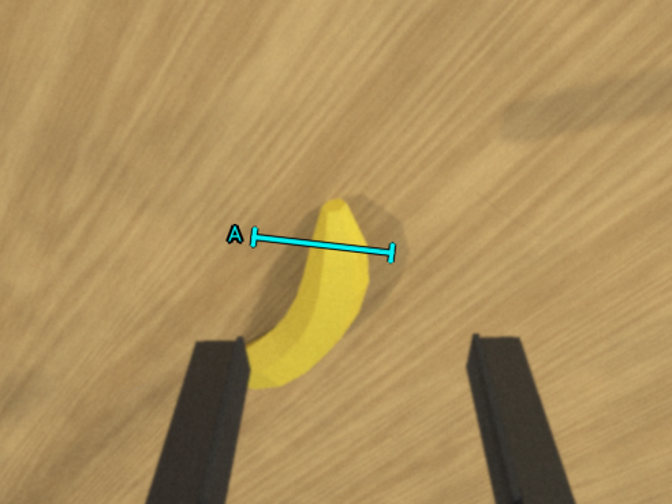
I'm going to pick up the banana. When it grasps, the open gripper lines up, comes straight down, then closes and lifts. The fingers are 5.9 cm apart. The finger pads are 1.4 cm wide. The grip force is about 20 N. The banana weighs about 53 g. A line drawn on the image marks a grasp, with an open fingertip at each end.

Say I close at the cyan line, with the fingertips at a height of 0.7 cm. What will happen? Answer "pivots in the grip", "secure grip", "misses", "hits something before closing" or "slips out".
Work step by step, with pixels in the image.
Open fingertips: (254, 237) and (391, 252)
Way in: clear.
The fingers overlap it by 1.6 cm from their tips.
Width at the pads: 2.6 cm
Once gripped, the pads press on it about 10° from head-on.
Weight: about 53 g
Center of mass: (304, 321), 4.6 cm horizontally from the middle of where it's gripped
The pads can hold that.
Answer: secure grip
